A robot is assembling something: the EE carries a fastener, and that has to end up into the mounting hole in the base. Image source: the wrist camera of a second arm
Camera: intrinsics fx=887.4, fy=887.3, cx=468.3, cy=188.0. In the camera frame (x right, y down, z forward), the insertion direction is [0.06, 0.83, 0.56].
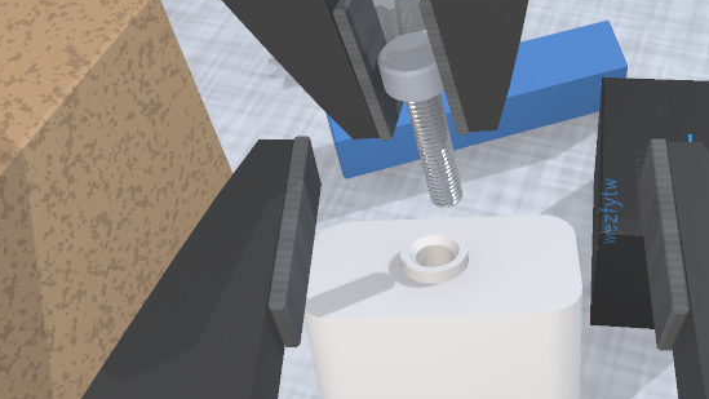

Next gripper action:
Swing the fastener's rear end 6 deg to the right and 10 deg further from the camera, pivoting on its tip. Move the fastener 3.4 mm to the left and 0.5 mm nearer to the camera. Then push it straight in.
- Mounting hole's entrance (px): x=433, y=250
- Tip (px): x=447, y=197
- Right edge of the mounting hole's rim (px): x=452, y=248
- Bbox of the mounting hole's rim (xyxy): [415, 239, 452, 262]
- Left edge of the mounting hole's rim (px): x=415, y=252
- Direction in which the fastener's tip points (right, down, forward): [0.15, 0.70, 0.69]
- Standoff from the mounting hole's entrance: 11.6 mm
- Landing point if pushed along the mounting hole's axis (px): x=451, y=247
